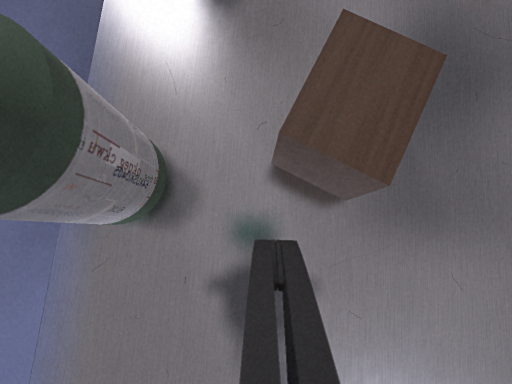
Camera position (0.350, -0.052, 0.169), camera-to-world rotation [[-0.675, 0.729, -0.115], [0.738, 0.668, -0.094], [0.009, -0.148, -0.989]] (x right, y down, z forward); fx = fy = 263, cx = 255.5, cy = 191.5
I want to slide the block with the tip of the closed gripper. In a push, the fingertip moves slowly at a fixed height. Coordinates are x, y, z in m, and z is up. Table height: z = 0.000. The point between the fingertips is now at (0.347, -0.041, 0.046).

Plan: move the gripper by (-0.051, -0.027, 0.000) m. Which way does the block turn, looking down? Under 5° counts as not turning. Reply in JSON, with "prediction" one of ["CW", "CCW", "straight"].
{"prediction": "CW"}

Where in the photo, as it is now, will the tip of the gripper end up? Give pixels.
(303, 126)

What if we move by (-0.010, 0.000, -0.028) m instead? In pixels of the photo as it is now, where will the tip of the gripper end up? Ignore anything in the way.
(283, 227)

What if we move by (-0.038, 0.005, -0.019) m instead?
(324, 195)

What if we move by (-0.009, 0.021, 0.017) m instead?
(333, 264)

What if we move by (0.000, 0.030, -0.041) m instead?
(307, 274)
